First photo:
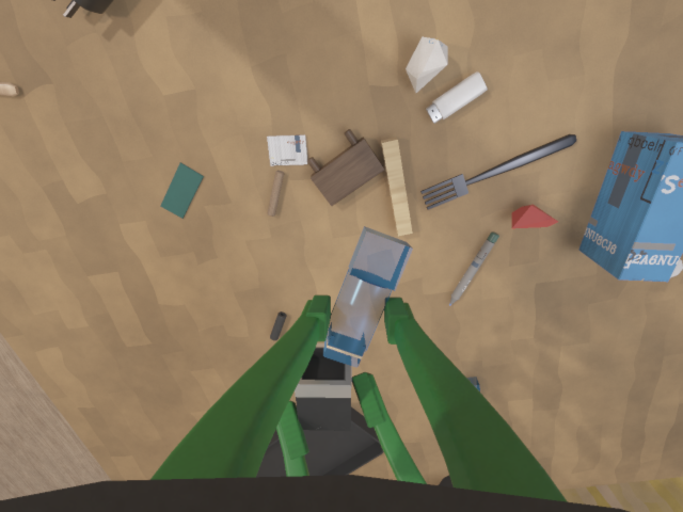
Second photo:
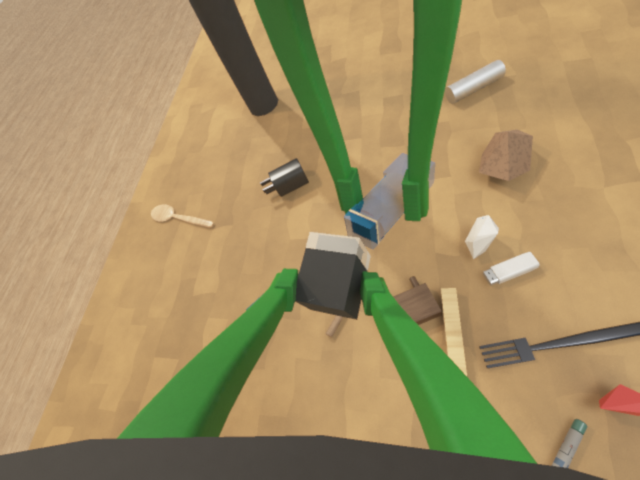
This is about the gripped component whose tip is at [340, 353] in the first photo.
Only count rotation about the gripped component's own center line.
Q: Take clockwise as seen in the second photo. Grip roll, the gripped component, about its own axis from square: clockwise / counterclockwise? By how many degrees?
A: 3.7° clockwise
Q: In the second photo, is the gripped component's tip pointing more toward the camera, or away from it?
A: toward
